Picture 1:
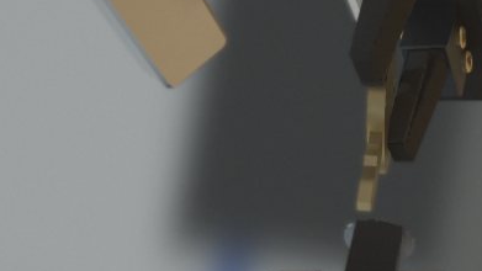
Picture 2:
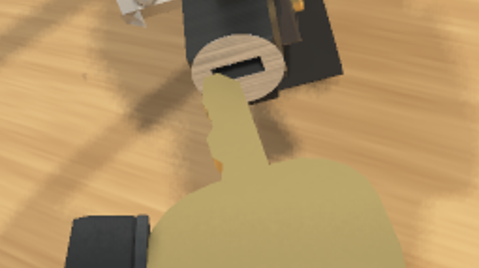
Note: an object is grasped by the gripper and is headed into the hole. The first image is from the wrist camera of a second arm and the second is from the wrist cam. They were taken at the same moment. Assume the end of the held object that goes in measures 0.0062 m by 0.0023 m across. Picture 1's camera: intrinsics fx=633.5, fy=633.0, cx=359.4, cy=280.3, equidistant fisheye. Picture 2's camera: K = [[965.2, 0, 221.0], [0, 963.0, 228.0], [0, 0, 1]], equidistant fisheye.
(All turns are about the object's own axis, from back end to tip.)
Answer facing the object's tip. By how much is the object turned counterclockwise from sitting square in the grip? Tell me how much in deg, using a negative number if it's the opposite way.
-15
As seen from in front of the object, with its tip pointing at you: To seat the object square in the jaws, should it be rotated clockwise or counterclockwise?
Counterclockwise
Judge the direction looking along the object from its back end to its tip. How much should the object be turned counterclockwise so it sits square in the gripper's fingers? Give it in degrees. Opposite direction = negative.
-15
